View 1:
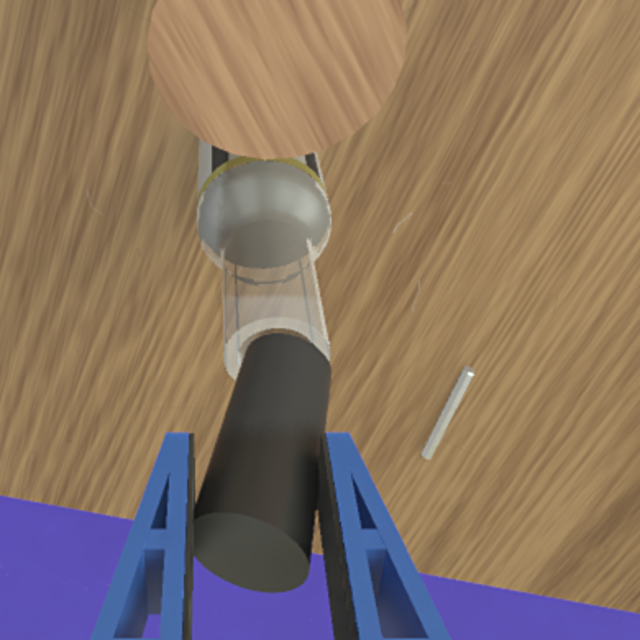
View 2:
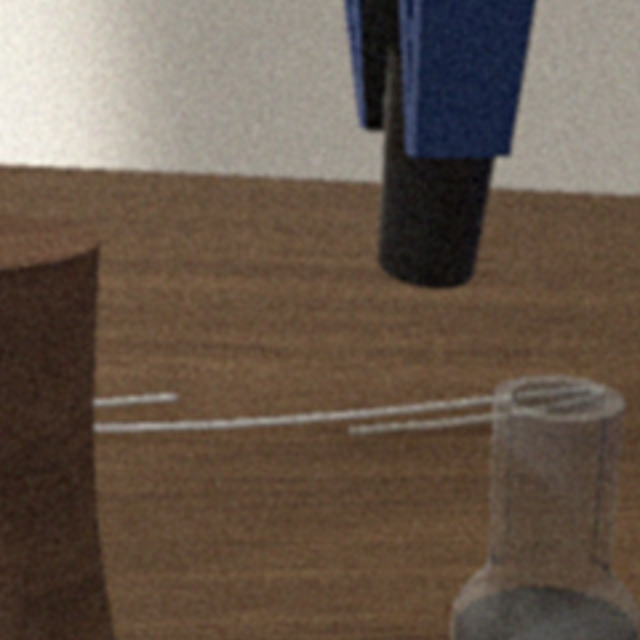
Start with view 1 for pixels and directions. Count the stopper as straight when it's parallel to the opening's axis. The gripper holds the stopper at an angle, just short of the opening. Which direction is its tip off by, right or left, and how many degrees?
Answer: Right, 15 degrees
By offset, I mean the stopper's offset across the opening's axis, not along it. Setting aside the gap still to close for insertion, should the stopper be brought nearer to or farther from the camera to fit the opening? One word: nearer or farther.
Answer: farther
